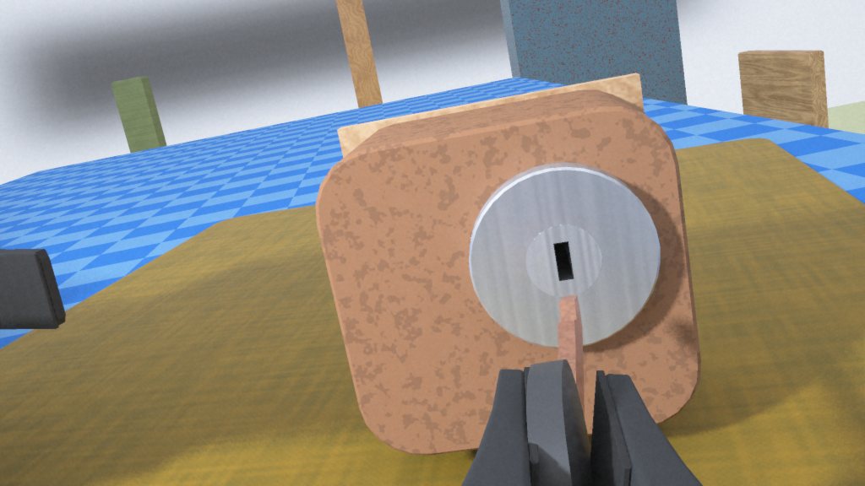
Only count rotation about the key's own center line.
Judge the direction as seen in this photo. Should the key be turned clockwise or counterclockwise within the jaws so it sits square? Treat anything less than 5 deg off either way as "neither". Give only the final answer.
Clockwise
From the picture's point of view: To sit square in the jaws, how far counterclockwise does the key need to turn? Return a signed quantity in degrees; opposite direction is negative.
-15
